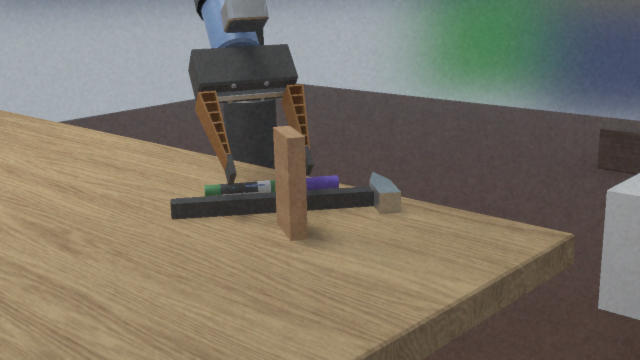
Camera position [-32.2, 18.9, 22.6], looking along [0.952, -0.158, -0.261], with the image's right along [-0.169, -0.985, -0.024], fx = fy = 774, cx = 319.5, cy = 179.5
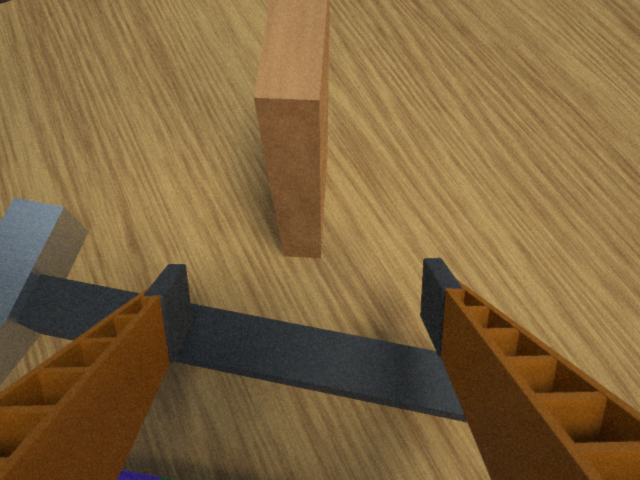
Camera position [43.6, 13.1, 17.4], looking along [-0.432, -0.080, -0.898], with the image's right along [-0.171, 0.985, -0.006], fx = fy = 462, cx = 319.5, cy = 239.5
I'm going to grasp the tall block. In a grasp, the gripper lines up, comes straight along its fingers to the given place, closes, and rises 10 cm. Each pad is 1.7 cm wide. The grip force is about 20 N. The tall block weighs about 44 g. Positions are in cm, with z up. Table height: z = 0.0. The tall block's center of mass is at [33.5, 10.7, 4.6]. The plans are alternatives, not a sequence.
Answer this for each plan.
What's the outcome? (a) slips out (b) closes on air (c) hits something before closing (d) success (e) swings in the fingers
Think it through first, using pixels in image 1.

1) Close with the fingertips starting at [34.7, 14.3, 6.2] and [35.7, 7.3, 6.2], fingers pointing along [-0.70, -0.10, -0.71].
Open fingertips: [246, 164] and [322, 156]
Their height above the table: 6.2 cm
Way in: clear.
The fingers overlap it by 2.2 cm from their tips.
Width at the pads: 1.5 cm
Once gripped, the pads press on it head-on.
Weight: about 44 g
Center of mass: [290, 182]
The pads can hold that.
Answer: d

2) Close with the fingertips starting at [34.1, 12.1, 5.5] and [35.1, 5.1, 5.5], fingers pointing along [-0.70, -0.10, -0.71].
Open fingertips: [273, 171] and [348, 163]
Their height above the table: 5.5 cm
Way in: clear.
The fingers overlap it by 3.4 cm from their tips.
Width at the pads: 2.7 cm
Once gripped, the pads press on it head-on.
Weight: about 44 g
Center of mass: [290, 182]
The pads can hold that.
Answer: d
